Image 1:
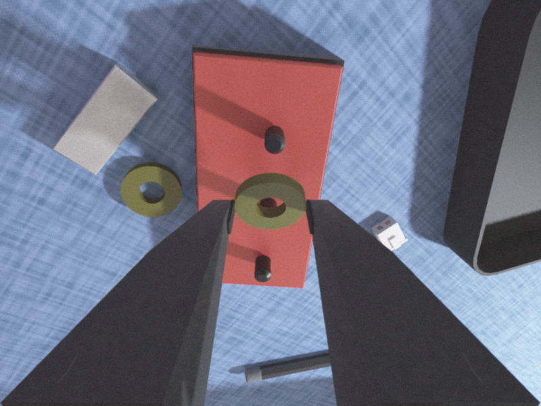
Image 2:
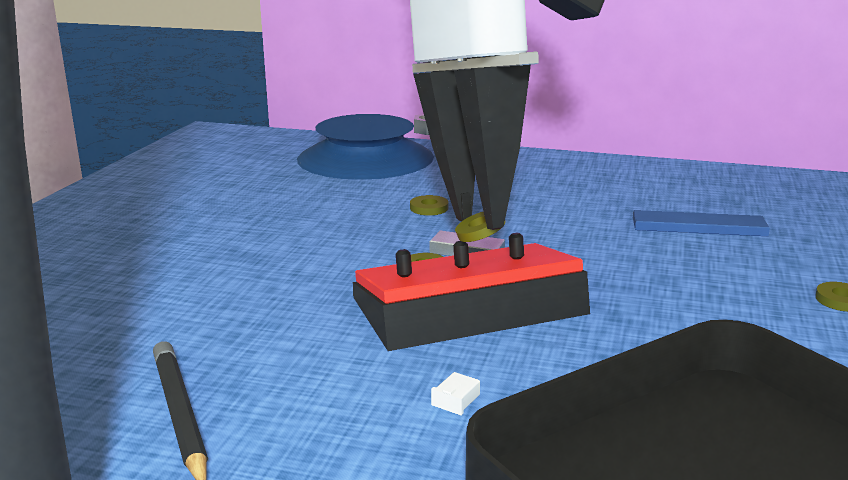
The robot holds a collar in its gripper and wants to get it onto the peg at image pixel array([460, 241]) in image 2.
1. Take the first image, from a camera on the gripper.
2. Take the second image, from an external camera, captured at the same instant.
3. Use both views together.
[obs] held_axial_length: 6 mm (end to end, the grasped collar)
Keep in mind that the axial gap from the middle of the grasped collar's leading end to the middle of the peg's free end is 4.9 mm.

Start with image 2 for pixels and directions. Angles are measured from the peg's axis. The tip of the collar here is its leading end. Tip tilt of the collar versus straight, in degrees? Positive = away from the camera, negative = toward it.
+10°

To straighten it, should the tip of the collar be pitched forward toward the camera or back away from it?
The tip should be pitched forward toward the camera.

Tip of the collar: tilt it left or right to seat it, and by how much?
Left by 17°

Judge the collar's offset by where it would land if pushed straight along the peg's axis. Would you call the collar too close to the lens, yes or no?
No

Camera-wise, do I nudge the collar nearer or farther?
nearer
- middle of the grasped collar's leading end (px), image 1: (270, 197)
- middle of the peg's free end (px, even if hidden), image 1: (268, 219)
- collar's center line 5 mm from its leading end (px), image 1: (270, 206)
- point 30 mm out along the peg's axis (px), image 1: (267, 263)
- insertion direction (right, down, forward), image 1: [0.00, -0.49, 0.87]
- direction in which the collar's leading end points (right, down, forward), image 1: [-0.02, -0.75, 0.66]
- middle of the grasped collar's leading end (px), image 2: (482, 229)
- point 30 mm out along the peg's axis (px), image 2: (456, 189)
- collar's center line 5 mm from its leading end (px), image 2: (479, 222)
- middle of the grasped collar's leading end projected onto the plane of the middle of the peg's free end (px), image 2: (482, 238)
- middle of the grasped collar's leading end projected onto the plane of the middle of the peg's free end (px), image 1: (270, 192)
